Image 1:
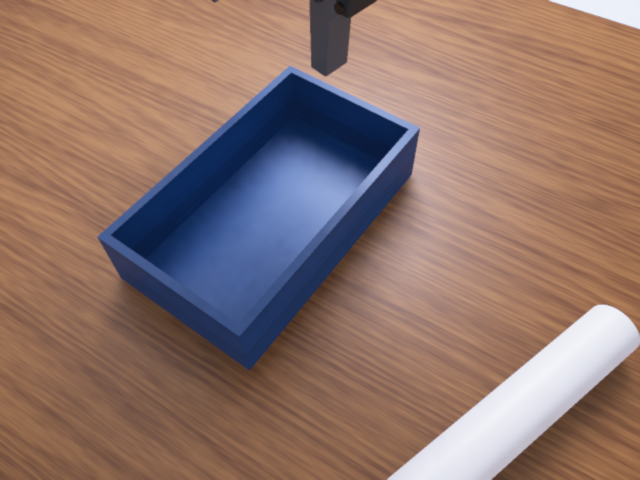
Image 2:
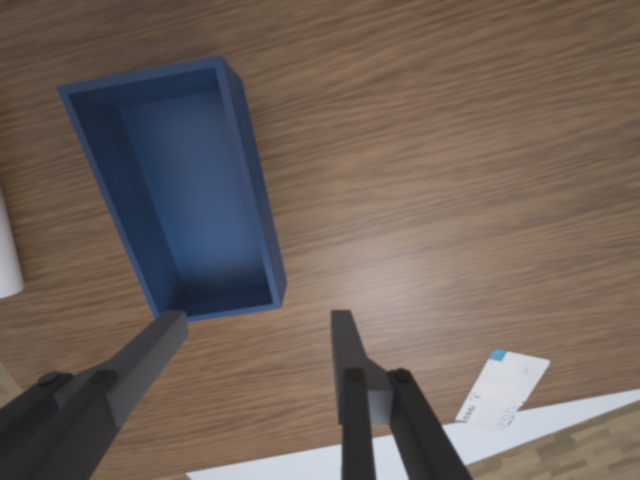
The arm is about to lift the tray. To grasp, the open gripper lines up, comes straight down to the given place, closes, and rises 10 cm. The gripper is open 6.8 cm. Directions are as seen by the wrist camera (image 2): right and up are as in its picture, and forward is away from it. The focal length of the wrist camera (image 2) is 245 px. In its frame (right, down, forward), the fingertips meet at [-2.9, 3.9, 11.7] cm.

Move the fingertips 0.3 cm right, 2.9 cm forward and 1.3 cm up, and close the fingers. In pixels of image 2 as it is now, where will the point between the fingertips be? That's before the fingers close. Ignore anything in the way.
[277, 285]

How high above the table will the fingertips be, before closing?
3.8 cm

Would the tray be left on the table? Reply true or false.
true
